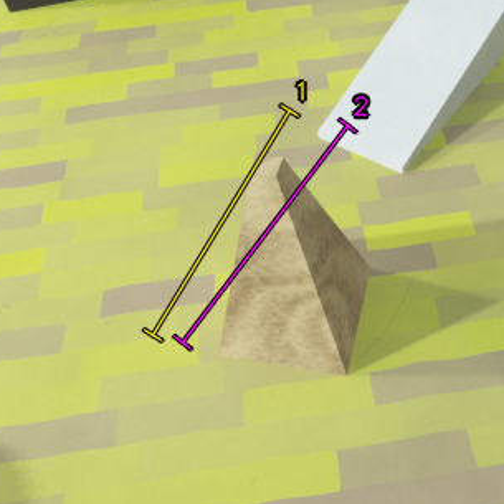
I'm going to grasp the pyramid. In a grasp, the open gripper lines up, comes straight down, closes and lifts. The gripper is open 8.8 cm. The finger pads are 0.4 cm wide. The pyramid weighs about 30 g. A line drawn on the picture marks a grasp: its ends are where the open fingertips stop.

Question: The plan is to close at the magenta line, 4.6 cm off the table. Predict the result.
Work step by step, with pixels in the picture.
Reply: Open fingertips: [182, 342] and [347, 125]
Way in: clear.
The fingers overlap it by 2.2 cm from their tips.
Width at the pads: 1.9 cm
Once gripped, the pads press on it about 20° from head-on.
Weight: about 30 g
Center of mass: [290, 275], 0.1 cm horizontally from the middle of where it's gripped
The pads can hold that.
Answer: It's held firmly, and lifts cleanly.
